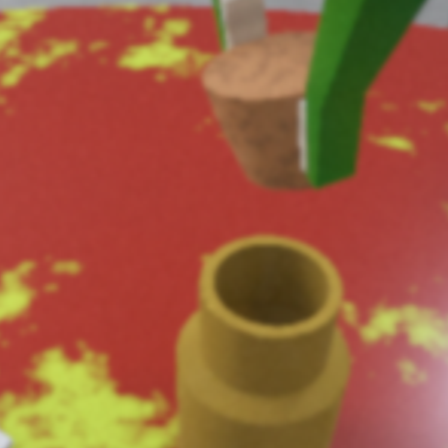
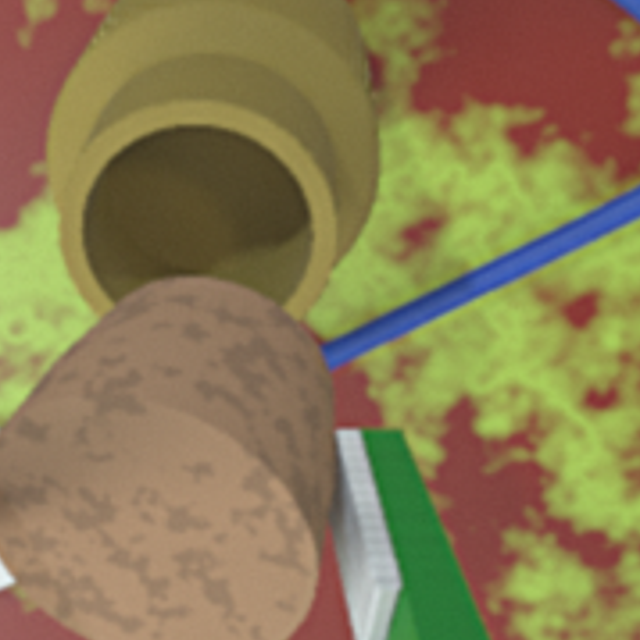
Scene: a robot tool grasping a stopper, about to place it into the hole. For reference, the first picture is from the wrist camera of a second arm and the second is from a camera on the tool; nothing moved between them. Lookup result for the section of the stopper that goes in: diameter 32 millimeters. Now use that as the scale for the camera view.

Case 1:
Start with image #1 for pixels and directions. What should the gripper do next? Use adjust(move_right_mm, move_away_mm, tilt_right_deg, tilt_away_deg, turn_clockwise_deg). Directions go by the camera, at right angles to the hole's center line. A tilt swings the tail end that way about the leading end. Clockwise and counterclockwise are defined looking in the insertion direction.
adjust(-3.8, 3.7, 15, -4, 0)
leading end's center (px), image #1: (300, 158)
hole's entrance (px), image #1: (271, 282)
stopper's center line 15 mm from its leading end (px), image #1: (288, 103)
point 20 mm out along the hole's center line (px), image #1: (277, 229)
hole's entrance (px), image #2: (196, 235)
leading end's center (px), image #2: (212, 380)
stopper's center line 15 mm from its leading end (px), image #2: (172, 467)
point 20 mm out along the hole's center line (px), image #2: (184, 291)
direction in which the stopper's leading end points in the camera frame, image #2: [0.33, -0.51, 0.79]
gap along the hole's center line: 46.5 mm
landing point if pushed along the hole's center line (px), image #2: (233, 229)
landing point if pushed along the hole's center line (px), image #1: (284, 294)
